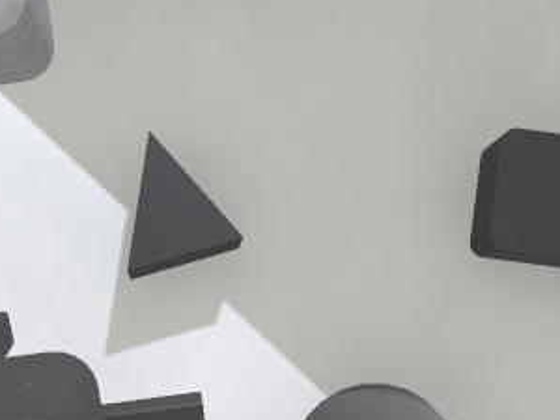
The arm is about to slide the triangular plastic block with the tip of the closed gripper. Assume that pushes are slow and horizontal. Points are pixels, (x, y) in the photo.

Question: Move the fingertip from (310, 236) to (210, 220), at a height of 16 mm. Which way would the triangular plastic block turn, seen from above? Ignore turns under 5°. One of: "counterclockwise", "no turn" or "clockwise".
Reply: clockwise
